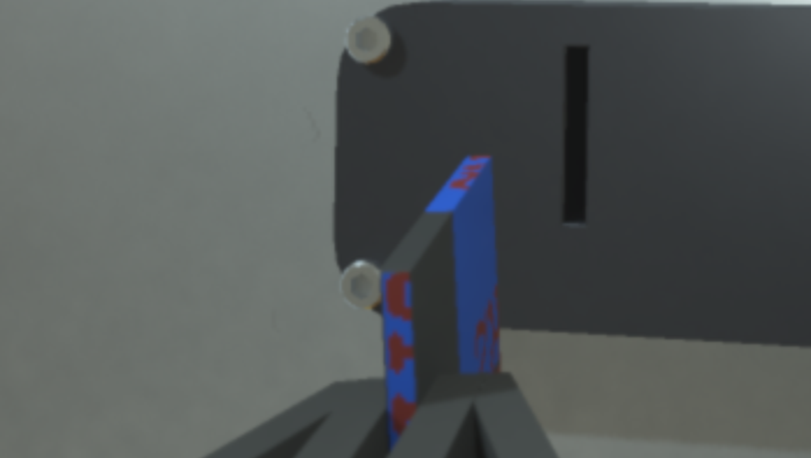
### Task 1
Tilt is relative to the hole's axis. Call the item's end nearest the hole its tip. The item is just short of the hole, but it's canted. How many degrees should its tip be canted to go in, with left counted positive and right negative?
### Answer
-11°
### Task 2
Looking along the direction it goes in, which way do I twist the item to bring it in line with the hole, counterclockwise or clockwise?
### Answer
Twist it 3° clockwise.
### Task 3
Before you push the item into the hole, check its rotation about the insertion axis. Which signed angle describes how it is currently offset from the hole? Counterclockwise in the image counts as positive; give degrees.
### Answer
+3°
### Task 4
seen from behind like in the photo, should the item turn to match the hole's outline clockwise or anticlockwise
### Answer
clockwise
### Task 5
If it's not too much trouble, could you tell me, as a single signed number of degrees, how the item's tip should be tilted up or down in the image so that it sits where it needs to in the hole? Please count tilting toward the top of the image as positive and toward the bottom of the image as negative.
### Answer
-3°
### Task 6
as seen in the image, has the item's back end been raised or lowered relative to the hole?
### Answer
it's been lowered.
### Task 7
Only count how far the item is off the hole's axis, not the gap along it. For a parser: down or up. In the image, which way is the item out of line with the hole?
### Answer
down
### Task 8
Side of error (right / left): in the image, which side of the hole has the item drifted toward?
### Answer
Right
